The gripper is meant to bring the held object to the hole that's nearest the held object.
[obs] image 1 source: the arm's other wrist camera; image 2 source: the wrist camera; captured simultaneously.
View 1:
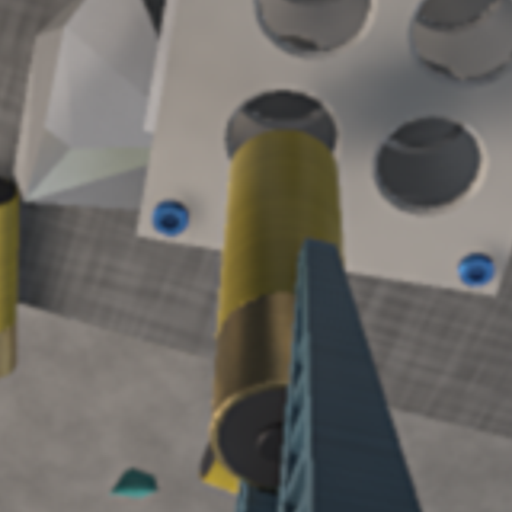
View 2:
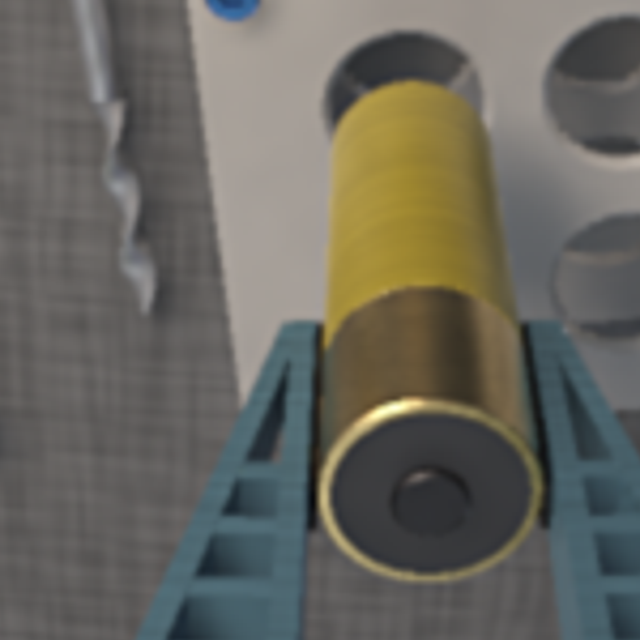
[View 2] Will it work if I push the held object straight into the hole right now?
Yes. It's lined up and straight, so guide it straight in.

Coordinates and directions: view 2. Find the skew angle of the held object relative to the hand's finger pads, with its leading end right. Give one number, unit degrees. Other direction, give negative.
0
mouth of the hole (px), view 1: [283, 140]
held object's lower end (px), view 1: [283, 176]
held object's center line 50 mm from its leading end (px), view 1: [283, 365]
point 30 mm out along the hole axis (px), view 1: [283, 233]
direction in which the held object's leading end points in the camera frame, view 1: [-0.03, -0.47, 0.88]
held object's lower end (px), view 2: [412, 154]
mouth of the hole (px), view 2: [407, 109]
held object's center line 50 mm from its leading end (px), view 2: [425, 396]
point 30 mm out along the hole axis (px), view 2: [413, 224]
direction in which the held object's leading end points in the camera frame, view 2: [0.00, -0.39, 0.92]
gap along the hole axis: 12.9 mm
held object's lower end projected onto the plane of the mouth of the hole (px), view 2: [409, 109]
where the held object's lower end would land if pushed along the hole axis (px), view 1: [284, 139]
